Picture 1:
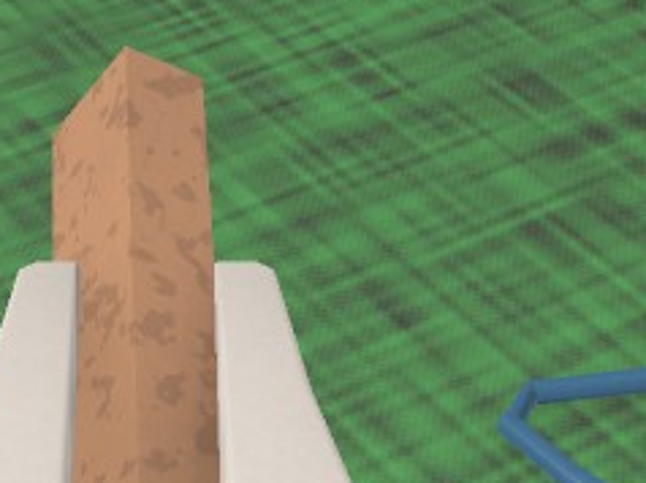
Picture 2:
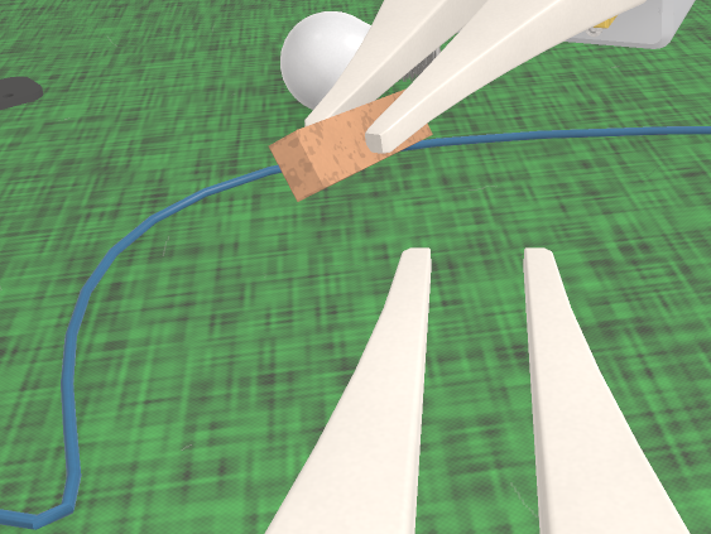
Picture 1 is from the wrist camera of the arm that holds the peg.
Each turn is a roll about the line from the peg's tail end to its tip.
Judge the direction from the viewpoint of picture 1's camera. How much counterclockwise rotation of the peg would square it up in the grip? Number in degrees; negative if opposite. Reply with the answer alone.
31.2
